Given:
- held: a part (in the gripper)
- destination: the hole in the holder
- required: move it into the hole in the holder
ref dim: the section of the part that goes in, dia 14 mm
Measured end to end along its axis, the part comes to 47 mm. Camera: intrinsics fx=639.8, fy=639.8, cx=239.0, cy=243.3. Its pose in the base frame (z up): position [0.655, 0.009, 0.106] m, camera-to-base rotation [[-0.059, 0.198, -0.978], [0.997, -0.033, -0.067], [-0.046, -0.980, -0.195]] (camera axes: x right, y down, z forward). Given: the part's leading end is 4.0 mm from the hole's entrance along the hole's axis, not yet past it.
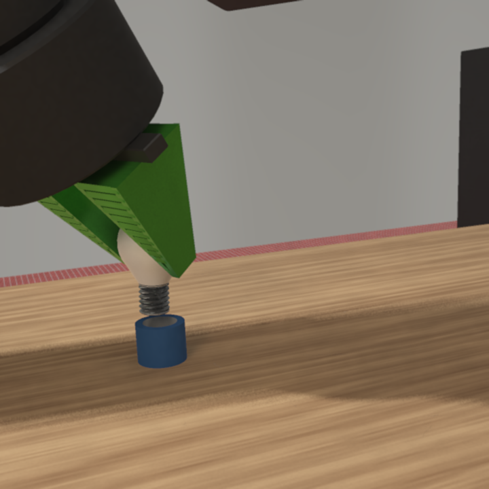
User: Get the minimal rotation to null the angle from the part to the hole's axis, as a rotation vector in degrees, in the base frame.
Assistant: [3, 0, 0]
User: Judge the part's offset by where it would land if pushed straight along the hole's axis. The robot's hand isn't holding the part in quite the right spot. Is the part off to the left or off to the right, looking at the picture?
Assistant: It's off to the left.
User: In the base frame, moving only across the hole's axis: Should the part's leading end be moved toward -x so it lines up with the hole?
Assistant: No
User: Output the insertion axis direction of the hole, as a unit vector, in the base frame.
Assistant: [0.00, 0.00, -1.00]
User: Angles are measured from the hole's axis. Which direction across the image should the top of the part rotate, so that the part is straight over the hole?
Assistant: Left
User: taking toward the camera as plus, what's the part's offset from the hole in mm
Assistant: -3 mm
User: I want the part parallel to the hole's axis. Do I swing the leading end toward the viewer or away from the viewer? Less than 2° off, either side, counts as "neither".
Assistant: neither
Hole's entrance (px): [159, 321]
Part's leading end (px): [154, 311]
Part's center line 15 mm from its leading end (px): [153, 279]
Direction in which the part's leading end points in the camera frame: [0.00, 0.98, 0.20]
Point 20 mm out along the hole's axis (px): [156, 278]
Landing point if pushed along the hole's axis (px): [155, 319]
